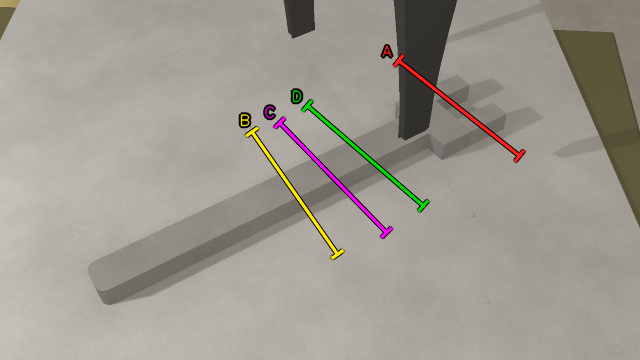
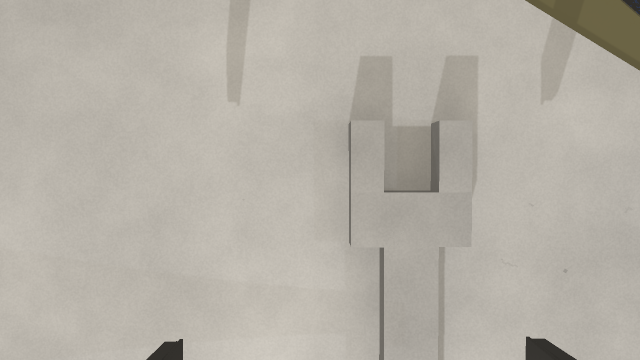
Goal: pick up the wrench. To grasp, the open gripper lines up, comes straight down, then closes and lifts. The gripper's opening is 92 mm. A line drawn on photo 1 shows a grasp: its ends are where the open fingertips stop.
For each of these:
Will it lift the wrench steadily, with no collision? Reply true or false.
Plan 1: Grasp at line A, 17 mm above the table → false
